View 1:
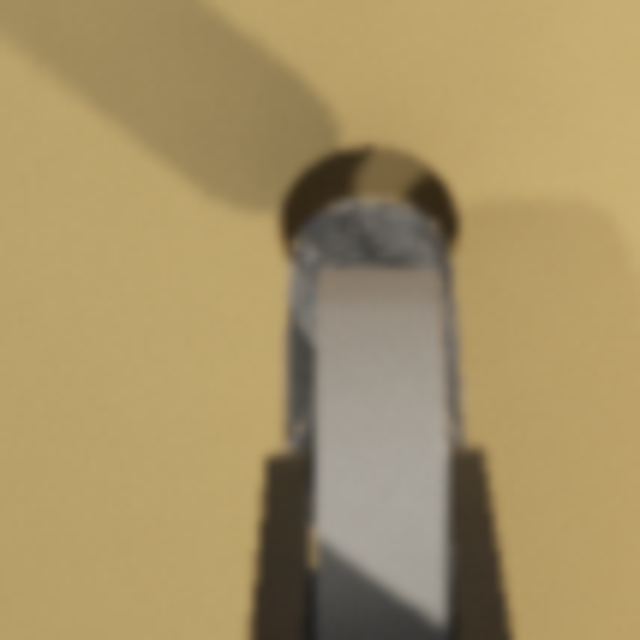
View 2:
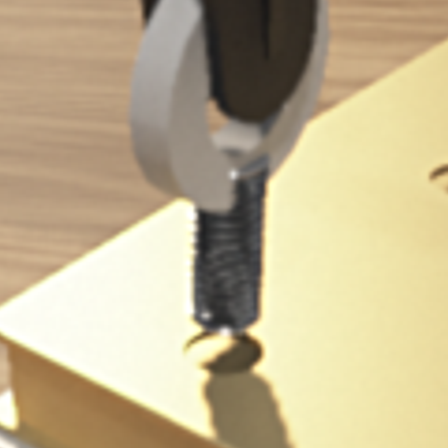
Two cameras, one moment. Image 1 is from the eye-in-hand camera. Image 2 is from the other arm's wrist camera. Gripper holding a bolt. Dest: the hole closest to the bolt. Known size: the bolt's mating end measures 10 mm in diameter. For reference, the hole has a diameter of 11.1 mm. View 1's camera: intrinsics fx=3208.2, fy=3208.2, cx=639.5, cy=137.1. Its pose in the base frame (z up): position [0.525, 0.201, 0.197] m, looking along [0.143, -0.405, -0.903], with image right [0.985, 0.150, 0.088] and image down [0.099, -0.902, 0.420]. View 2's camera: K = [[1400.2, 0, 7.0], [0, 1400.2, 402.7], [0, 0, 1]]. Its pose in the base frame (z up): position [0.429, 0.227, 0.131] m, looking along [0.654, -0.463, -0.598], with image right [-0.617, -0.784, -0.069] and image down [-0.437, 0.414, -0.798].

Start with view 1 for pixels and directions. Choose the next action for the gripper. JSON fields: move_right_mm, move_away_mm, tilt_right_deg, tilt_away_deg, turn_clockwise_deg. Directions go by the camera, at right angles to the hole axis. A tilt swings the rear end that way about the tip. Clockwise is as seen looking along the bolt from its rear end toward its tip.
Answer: {"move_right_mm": 0.0, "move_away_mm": 0.0, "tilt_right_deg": 0, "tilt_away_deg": 0, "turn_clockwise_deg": 0}

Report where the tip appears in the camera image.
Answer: (370, 268)

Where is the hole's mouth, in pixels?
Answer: (369, 227)

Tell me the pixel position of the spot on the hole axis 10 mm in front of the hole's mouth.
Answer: (371, 304)

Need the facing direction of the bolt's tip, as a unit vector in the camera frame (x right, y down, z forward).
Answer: [-0.09, -0.42, 0.90]

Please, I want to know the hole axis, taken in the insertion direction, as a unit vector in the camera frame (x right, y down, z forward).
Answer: [-0.09, -0.42, 0.90]

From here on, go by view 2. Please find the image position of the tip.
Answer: (225, 316)

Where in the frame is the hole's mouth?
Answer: (224, 350)

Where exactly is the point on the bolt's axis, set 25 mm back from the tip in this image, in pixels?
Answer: (230, 144)

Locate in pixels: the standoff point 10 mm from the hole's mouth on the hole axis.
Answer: (226, 287)

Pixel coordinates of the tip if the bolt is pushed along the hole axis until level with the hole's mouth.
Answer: (224, 350)

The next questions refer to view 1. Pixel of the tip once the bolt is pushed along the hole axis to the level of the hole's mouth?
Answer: (369, 227)

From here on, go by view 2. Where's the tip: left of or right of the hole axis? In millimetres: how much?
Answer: 0.0 mm
